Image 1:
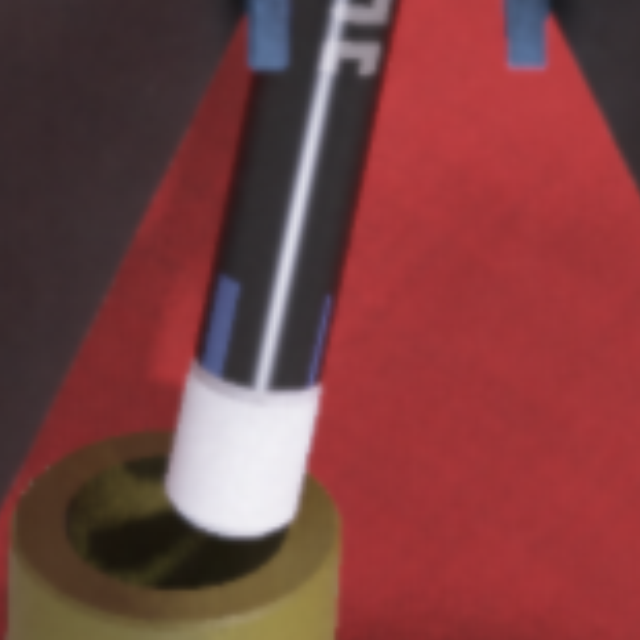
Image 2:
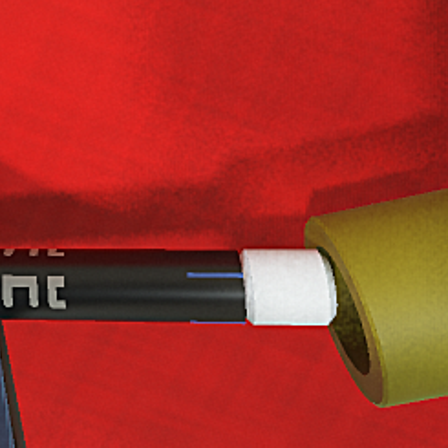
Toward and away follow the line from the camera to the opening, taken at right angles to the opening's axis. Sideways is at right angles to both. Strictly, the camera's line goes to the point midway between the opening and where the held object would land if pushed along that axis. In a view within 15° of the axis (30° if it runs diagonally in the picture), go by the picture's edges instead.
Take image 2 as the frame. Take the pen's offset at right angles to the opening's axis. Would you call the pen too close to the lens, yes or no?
Yes
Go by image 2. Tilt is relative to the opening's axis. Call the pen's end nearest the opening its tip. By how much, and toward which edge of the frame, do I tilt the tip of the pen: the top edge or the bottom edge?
12° toward the top edge
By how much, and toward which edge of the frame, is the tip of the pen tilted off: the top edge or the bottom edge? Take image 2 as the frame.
12° toward the bottom edge
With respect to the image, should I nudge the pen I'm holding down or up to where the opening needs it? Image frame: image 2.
down
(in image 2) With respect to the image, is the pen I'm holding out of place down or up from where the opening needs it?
up
